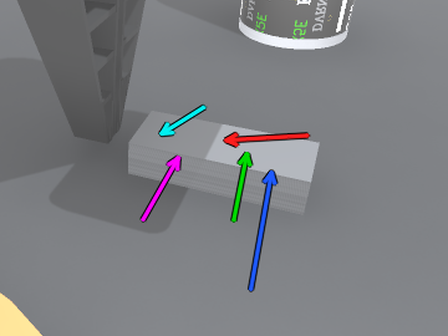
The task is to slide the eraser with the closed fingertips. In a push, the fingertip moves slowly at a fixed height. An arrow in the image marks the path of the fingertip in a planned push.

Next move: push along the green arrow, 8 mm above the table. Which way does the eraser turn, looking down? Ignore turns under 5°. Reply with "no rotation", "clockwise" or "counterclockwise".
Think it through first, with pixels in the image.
The push goes from (233, 220) to (246, 154).
In the image, it goes mostly up.
The center of mass is at (221, 158). Projected to the push's height, it's at (222, 153).
The push's line passes right of the center of mass.
Pushing up, right of the center of mass, turns it counterclockwise.
Answer: counterclockwise
